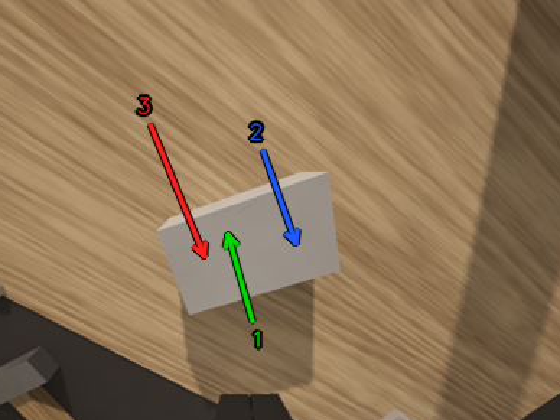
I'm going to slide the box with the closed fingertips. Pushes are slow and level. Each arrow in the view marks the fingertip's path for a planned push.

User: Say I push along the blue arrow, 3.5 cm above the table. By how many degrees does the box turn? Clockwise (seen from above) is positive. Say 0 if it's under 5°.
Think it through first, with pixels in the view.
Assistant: The push goes from (263, 151) to (295, 243).
In the view, it goes mostly down.
The center of mass is at (246, 241).
The push's line passes right of the center of mass.
Pushing down, right of the center of mass, turns it clockwise.
Answer: 41
